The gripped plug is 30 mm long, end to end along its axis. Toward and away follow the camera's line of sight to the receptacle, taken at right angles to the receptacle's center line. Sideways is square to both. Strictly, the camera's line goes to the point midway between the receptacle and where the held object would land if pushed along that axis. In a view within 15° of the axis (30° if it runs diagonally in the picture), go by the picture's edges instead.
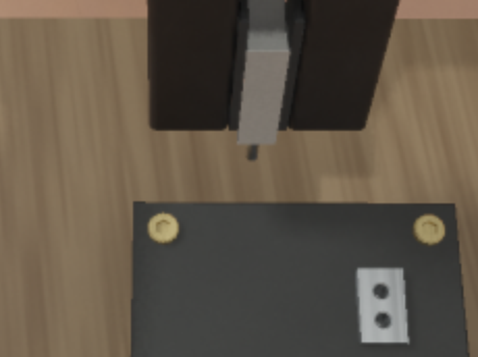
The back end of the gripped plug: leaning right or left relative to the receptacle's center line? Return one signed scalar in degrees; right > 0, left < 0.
-5.3
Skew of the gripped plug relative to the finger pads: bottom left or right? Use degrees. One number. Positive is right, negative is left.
0.0
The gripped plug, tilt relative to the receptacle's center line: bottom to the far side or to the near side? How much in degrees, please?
13.0° to the near side
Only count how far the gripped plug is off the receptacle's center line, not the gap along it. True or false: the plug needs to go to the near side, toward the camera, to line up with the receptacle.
True
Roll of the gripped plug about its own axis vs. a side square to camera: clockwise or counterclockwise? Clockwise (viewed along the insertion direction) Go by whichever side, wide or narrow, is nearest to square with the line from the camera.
Counterclockwise
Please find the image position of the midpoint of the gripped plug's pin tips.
(251, 144)
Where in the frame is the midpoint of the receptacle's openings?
(382, 305)
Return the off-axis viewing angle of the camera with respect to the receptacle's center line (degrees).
17.8
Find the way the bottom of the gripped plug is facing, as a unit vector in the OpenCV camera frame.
[0.00, 0.55, 0.83]
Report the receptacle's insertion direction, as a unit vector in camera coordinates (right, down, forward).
[0.01, 0.34, 0.94]
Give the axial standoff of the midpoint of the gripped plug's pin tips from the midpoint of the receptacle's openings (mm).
12.5
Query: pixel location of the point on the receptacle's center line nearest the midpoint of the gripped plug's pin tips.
(397, 286)
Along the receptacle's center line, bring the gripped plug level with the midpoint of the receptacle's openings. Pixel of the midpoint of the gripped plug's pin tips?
(245, 170)
